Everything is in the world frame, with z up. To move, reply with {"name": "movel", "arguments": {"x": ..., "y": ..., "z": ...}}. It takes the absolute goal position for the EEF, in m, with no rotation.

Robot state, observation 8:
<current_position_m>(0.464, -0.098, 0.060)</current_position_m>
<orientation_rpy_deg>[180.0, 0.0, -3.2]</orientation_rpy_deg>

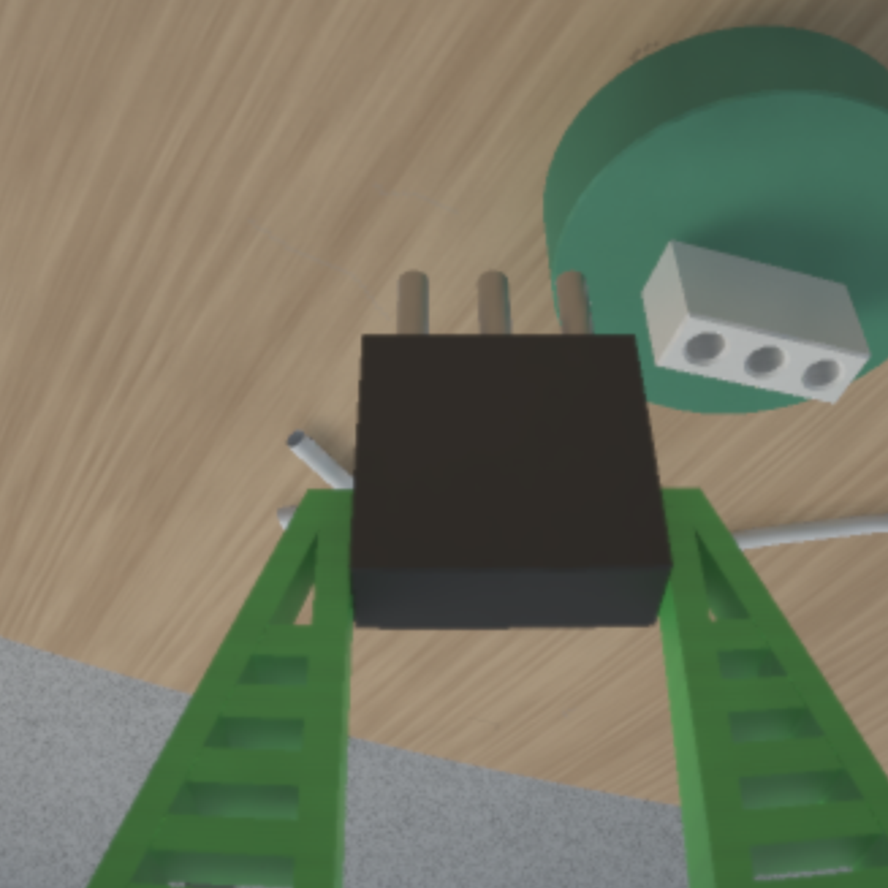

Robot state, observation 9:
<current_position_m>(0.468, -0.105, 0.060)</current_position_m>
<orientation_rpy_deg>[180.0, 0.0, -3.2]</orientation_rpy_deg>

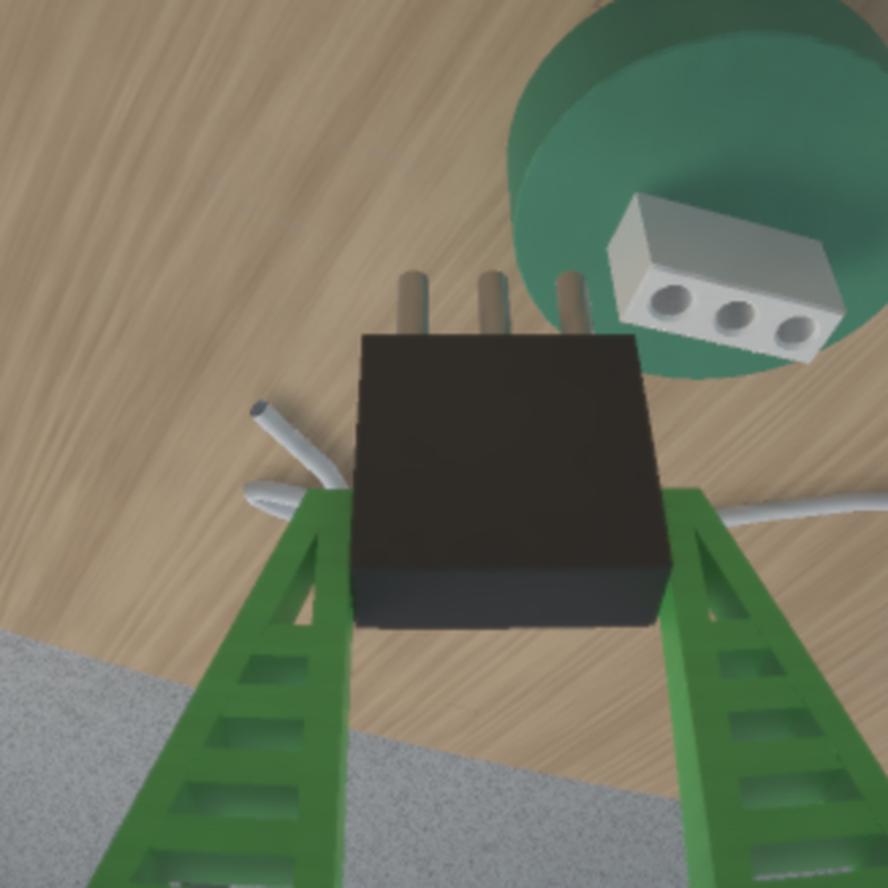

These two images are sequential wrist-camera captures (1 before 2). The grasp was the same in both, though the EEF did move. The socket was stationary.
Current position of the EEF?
(0.468, -0.105, 0.060)

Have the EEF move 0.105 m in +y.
{"name": "movel", "arguments": {"x": 0.468, "y": 0.000, "z": 0.060}}

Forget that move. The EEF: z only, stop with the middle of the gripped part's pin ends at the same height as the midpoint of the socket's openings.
{"name": "movel", "arguments": {"x": 0.468, "y": -0.105, "z": 0.056}}

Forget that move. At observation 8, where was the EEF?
(0.464, -0.098, 0.060)
